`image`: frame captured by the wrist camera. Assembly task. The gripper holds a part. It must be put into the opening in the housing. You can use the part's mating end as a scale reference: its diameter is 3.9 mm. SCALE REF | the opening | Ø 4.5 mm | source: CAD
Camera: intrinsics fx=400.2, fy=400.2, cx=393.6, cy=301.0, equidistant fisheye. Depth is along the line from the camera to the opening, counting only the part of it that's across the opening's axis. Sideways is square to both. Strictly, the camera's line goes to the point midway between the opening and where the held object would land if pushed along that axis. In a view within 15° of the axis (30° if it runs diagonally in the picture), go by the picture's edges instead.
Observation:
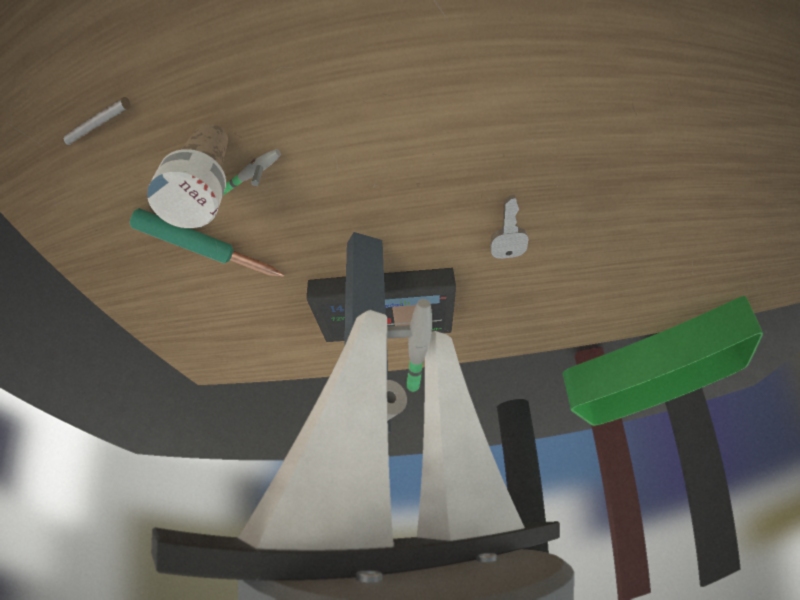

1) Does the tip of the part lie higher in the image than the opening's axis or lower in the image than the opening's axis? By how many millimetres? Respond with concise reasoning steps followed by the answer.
Leading end at (412, 387), opening at (390, 396)
Gap along the axis ≈ 15.8 mm
Pushed straight in, it lands at (390, 402)
Its miss has a component of 4.8 px toward the bottom of the picture
Scale that way ≈ 2.86 px/mm
Offset = 4.8 / 2.86 = 1.7 mm
So: lower, 1.7 mm
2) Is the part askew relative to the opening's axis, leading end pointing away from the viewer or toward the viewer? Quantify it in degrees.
away, 9°
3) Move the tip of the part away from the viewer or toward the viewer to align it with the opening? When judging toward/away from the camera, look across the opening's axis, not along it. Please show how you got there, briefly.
Leading end at (412, 387), opening at (390, 396)
Gap along the axis ≈ 15.8 mm
Pushed straight in, it lands at (390, 402)
Its miss has a component of 3.1 px toward the viewer
Scale that way ≈ 2.42 px/mm
Offset = 3.1 / 2.42 = 1.3 mm
So: away
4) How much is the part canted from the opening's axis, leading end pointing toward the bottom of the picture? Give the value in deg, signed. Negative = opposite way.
26
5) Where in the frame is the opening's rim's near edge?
(386, 400)
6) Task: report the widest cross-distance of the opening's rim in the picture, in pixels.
13 px
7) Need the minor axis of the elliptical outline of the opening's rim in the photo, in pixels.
11 px
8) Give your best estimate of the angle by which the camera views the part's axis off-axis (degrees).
36°
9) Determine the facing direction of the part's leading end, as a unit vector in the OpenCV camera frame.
[-0.04, 0.75, 0.66]
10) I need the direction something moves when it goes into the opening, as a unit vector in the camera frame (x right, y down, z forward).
[-0.44, 0.51, 0.74]
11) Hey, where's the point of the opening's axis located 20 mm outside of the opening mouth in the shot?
(418, 376)
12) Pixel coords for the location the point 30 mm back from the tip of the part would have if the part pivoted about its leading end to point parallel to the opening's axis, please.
(468, 346)
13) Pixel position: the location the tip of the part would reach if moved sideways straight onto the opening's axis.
(412, 381)
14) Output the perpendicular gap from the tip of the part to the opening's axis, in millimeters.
2.1 mm
